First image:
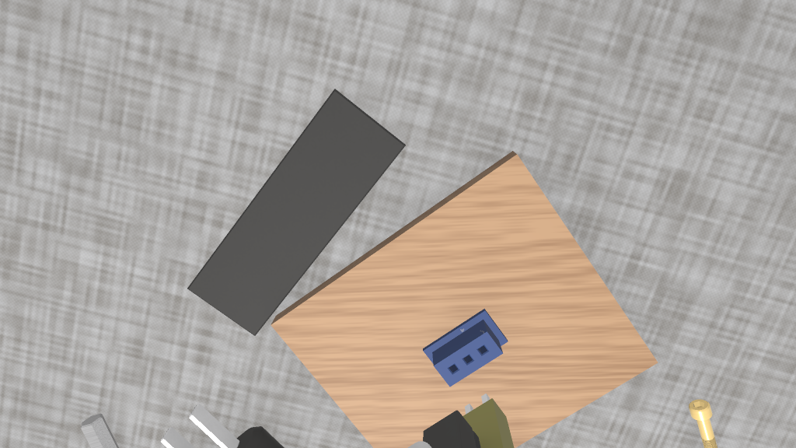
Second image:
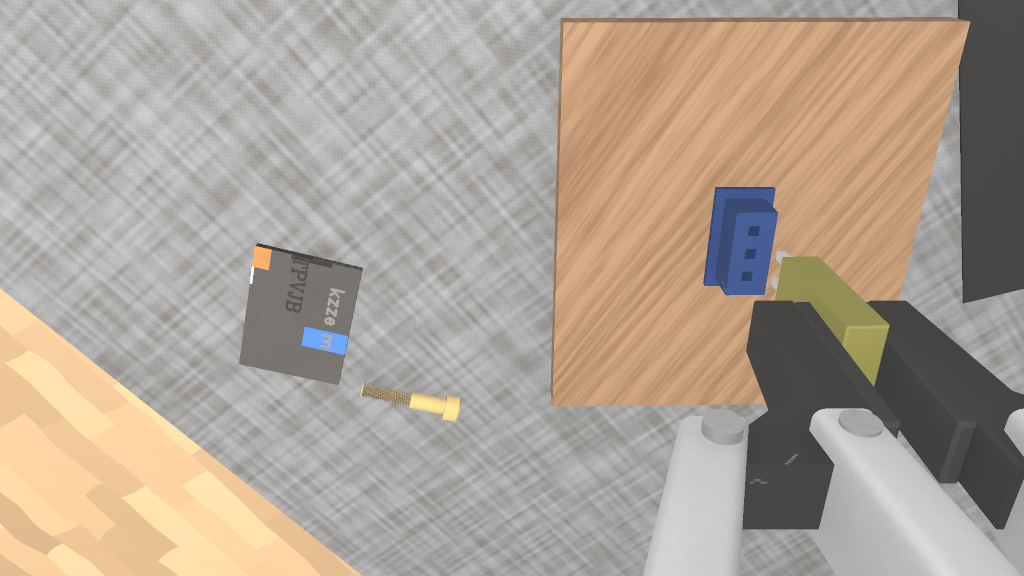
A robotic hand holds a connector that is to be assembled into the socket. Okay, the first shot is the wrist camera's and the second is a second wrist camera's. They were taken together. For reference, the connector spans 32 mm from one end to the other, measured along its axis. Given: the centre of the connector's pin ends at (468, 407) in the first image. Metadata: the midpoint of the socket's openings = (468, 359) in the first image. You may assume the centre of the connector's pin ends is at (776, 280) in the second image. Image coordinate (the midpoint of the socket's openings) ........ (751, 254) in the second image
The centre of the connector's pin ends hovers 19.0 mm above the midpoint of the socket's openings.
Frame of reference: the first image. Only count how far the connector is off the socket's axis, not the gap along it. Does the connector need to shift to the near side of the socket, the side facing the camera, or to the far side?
near
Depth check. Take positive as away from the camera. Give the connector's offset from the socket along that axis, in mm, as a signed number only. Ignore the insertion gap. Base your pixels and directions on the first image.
+3
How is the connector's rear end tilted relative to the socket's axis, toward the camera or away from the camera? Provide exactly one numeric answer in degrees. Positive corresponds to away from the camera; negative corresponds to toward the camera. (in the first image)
-1.1
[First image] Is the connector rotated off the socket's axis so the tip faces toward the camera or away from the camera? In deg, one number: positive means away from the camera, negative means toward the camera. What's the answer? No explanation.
1.1
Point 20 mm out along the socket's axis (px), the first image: (476, 397)
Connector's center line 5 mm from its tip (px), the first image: (470, 418)
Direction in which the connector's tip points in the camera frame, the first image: [0.04, -0.24, 0.97]
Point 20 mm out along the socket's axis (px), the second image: (784, 299)
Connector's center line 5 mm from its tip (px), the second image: (786, 293)
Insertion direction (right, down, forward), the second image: [-0.02, -0.44, 0.90]
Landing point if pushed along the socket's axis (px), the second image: (744, 240)
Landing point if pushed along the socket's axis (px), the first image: (462, 370)
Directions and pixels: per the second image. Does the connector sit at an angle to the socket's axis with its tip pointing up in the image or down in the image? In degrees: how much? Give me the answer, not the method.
Down, 0.5°
